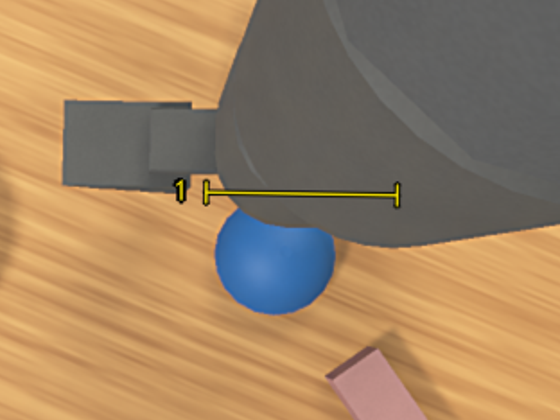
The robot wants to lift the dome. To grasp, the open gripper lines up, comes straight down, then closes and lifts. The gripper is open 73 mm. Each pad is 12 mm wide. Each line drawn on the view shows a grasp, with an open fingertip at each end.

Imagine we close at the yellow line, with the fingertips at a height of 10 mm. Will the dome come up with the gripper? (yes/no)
no
